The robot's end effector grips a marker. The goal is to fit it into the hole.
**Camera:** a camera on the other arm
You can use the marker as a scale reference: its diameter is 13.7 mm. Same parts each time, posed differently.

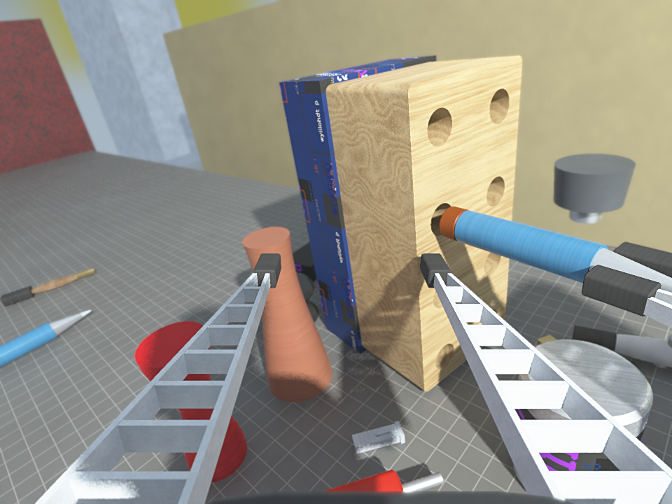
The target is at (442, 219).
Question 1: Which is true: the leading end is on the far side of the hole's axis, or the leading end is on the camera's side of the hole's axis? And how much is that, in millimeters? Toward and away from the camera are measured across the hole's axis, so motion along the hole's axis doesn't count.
0.0 mm

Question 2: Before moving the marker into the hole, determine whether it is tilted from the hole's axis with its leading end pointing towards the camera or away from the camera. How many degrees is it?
0 degrees

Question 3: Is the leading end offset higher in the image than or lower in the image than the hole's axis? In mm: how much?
0.0 mm

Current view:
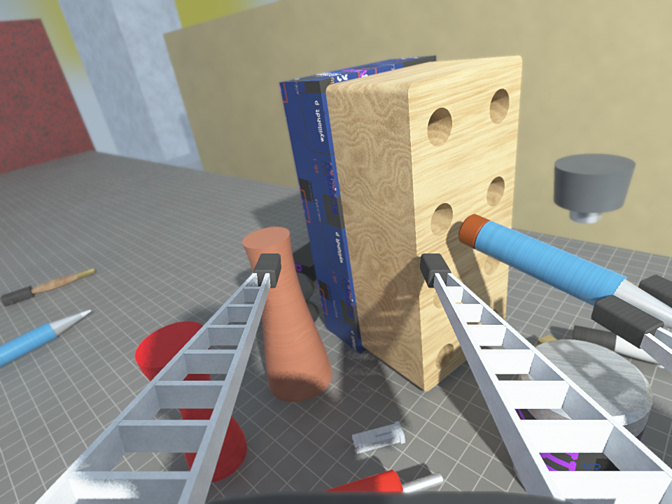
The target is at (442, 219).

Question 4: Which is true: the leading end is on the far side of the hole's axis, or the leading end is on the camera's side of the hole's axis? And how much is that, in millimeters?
Far side, 7.3 mm

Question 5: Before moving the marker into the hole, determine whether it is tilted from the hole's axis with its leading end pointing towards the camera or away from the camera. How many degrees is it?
Towards, 9 degrees

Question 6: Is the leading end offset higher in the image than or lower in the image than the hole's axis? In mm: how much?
Lower, 0.4 mm

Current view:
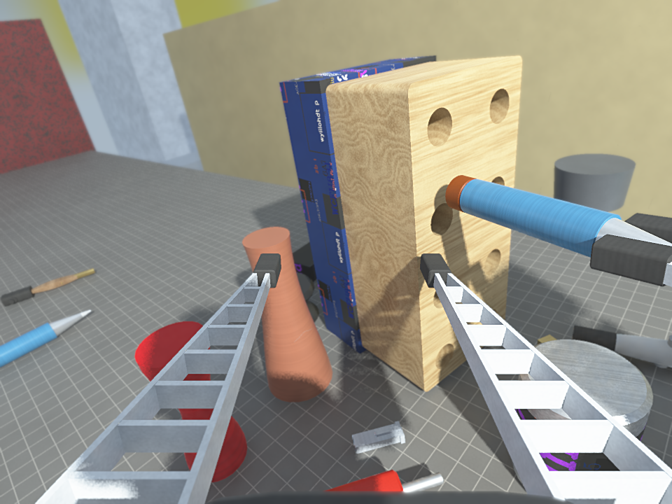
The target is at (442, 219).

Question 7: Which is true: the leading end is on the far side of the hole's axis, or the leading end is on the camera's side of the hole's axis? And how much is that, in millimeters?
Camera's side, 7.3 mm

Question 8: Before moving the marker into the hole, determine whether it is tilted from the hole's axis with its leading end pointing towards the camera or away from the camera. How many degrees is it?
Away, 7 degrees

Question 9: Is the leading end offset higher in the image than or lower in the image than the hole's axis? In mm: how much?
Higher, 12.7 mm

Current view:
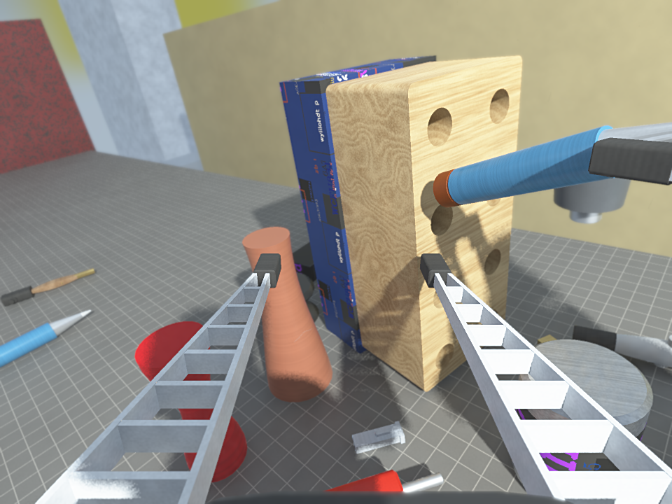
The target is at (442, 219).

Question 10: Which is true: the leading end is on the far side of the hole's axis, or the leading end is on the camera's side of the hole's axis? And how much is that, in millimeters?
Camera's side, 16.6 mm

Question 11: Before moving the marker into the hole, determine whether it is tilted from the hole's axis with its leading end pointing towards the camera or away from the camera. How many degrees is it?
Away, 12 degrees

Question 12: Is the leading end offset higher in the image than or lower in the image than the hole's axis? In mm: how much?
Higher, 11.7 mm

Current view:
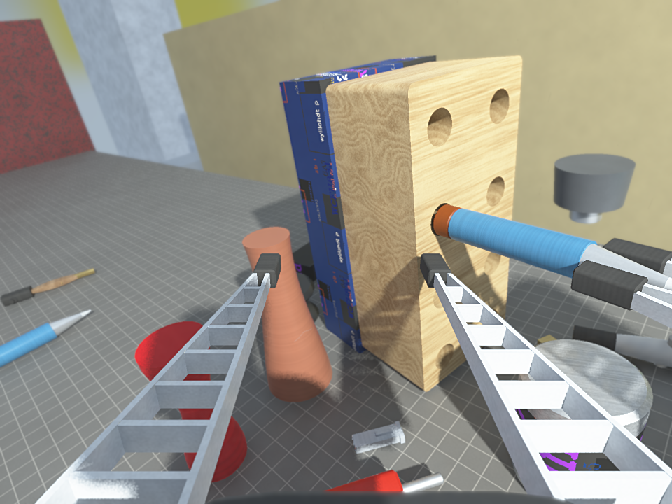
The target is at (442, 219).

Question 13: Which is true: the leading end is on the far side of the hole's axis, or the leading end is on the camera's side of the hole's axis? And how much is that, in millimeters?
0.0 mm

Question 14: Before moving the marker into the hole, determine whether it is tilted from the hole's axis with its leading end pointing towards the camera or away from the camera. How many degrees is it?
0 degrees

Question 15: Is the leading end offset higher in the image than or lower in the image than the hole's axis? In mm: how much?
Higher, 0.1 mm

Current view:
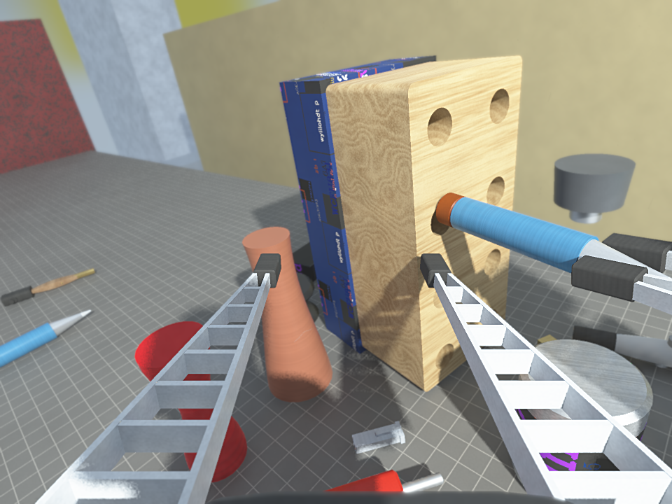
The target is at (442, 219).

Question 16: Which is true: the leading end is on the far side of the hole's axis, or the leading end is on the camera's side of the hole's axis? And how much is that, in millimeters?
Camera's side, 1.0 mm

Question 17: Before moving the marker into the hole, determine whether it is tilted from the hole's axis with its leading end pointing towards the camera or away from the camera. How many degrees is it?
Away, 1 degree

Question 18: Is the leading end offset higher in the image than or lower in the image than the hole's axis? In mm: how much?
Higher, 5.3 mm

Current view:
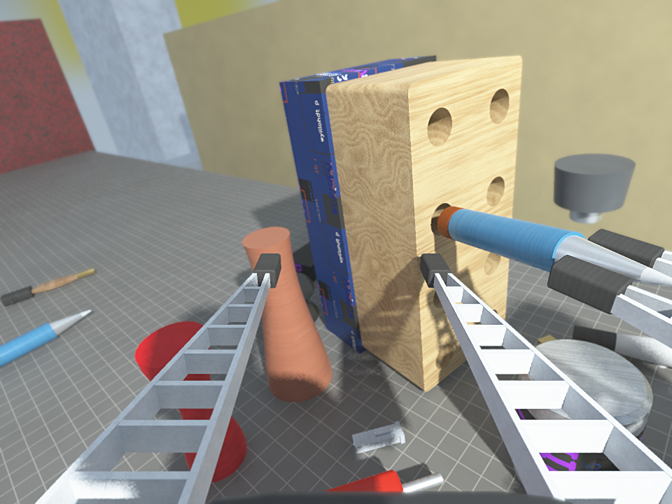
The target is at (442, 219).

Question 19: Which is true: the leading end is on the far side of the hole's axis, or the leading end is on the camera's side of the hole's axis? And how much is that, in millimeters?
0.0 mm

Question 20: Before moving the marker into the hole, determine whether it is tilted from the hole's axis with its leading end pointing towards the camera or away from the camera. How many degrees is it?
Away, 18 degrees

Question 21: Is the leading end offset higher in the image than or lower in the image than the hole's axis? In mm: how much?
0.0 mm

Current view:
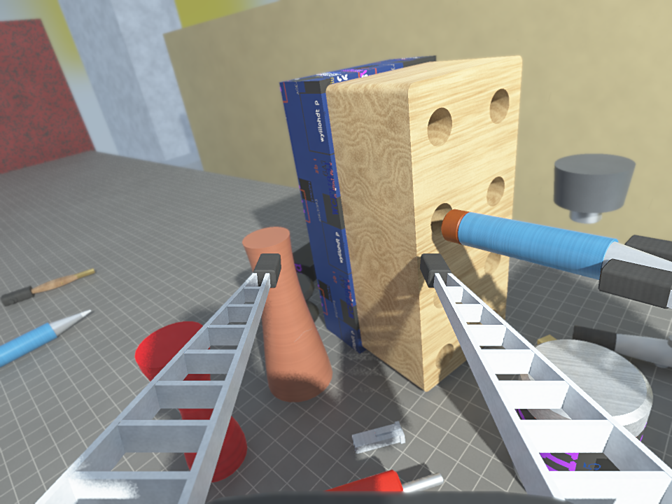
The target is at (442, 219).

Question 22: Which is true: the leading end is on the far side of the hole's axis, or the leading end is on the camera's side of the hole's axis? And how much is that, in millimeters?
Camera's side, 2.5 mm

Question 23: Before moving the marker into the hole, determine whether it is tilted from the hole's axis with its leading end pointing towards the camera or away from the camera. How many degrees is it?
Towards, 1 degree

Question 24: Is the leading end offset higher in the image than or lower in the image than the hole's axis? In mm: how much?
Lower, 1.2 mm
